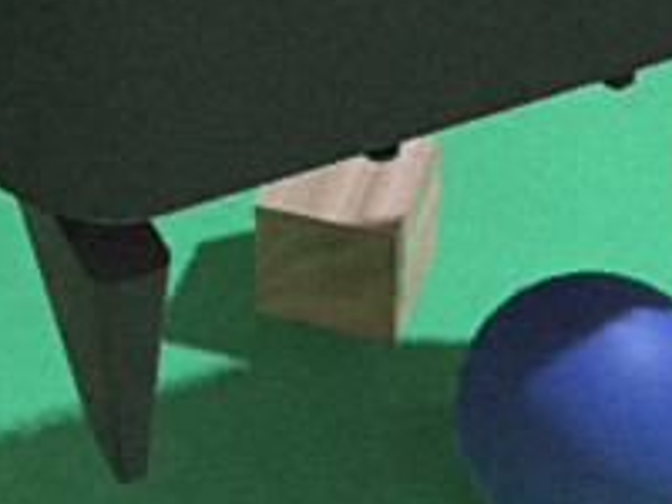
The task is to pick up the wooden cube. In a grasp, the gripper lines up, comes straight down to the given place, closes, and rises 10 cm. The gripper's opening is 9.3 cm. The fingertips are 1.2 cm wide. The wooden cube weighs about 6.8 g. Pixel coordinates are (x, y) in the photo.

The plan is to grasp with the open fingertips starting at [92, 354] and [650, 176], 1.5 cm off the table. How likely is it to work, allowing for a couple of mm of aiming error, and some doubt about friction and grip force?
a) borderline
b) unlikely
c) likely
b
